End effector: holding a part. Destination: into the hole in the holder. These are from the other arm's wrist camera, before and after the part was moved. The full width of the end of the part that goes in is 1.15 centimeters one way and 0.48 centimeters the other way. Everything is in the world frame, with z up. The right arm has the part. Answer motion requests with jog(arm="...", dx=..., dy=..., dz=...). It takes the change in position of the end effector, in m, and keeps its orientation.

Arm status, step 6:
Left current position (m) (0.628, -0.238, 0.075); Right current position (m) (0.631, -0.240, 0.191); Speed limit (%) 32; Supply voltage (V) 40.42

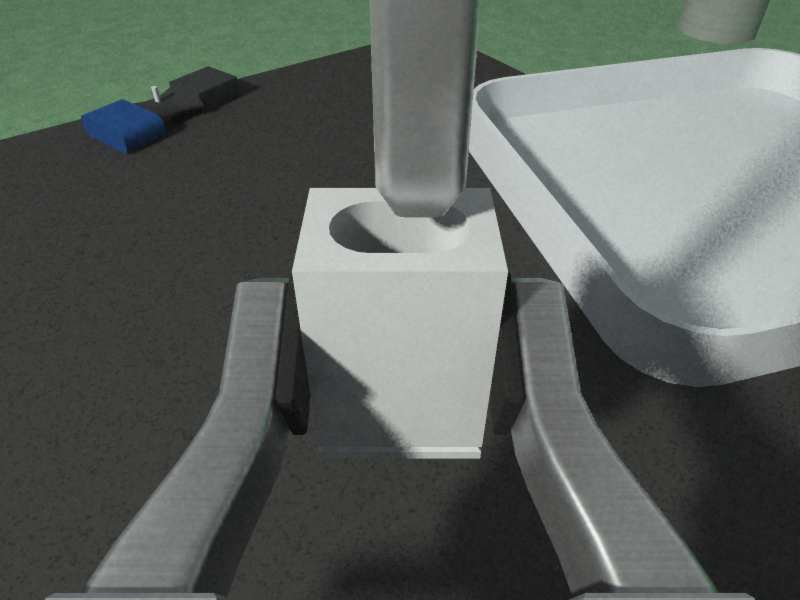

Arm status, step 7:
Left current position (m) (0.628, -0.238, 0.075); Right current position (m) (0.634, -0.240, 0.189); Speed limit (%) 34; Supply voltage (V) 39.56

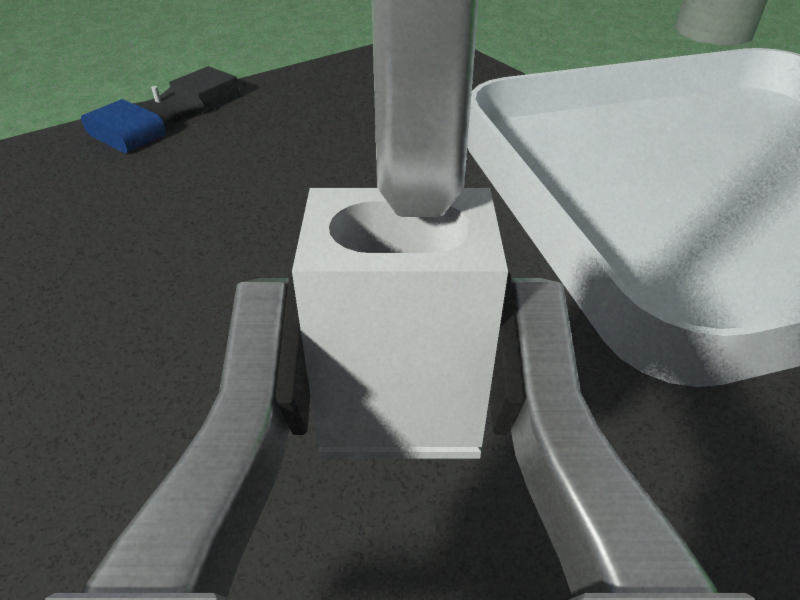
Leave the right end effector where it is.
jog(arm="right", dx=0.000, dy=0.000, dz=0.000)
